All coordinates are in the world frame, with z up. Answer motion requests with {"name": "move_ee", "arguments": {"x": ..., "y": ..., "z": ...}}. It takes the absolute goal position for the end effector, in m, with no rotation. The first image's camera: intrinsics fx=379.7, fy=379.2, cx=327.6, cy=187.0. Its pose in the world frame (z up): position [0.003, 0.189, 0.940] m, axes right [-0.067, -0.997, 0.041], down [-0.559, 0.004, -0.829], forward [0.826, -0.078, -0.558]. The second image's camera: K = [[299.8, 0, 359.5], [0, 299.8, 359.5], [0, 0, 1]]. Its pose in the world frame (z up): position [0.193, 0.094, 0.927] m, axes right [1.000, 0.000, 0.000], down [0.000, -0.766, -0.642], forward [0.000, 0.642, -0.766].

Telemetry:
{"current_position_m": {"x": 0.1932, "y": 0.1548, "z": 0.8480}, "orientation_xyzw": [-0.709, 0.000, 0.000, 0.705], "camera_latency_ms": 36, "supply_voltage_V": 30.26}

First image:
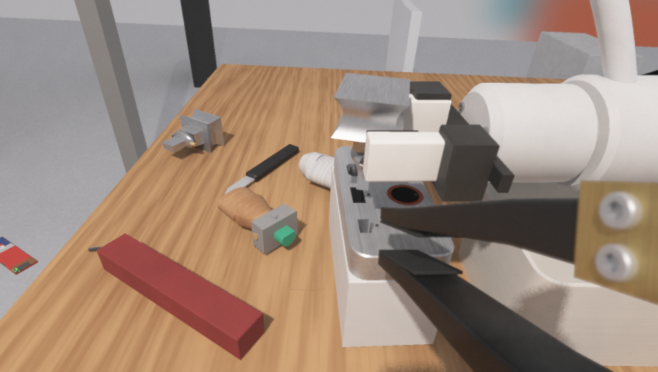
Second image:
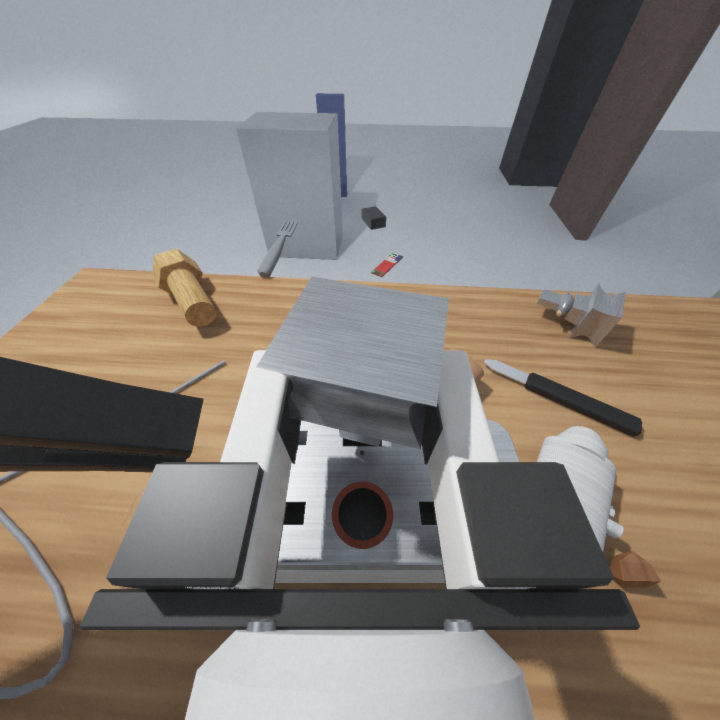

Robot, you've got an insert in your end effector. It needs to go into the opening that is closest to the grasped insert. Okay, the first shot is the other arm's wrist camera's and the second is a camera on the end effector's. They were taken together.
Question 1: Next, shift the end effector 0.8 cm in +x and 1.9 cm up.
{"name": "move_ee", "arguments": {"x": 0.2012, "y": 0.1548, "z": 0.8670}}
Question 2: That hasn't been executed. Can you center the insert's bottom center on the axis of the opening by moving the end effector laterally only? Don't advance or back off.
{"name": "move_ee", "arguments": {"x": 0.1935, "y": 0.1576, "z": 0.8480}}
